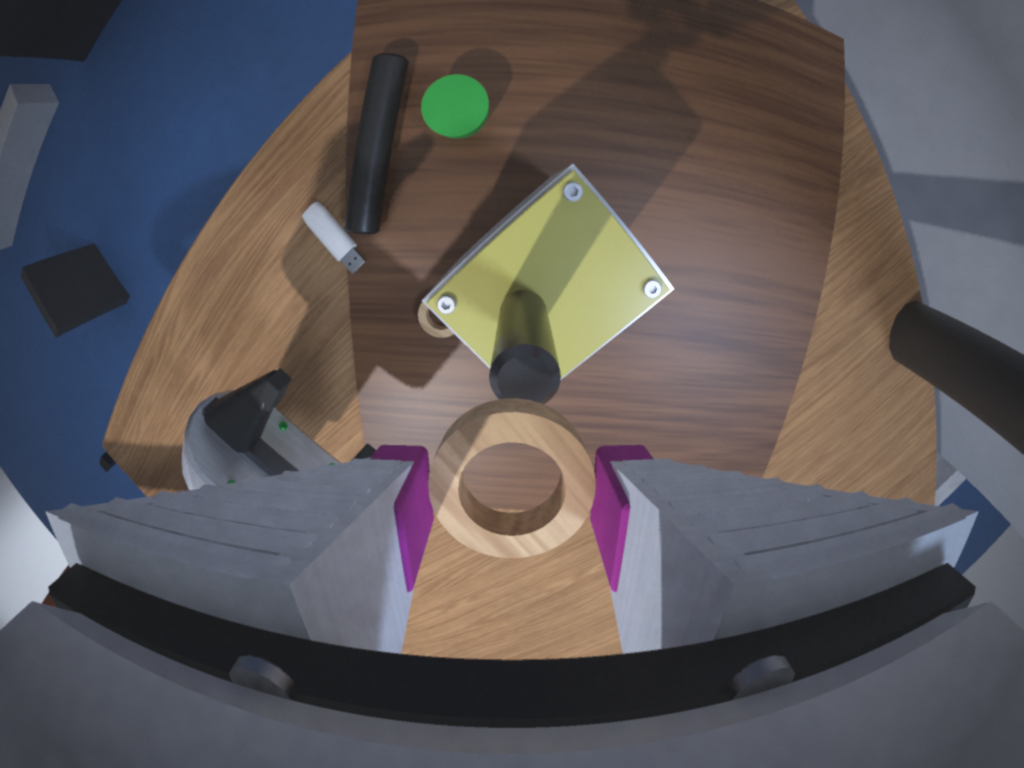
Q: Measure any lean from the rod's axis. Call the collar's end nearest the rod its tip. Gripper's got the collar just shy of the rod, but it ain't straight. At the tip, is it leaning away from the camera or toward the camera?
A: Away

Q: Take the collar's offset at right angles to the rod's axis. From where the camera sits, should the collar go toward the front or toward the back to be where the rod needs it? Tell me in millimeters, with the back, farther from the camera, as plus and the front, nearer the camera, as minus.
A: -7.5 mm

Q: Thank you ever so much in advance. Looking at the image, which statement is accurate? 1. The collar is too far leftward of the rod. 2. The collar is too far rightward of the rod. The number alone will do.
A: 1
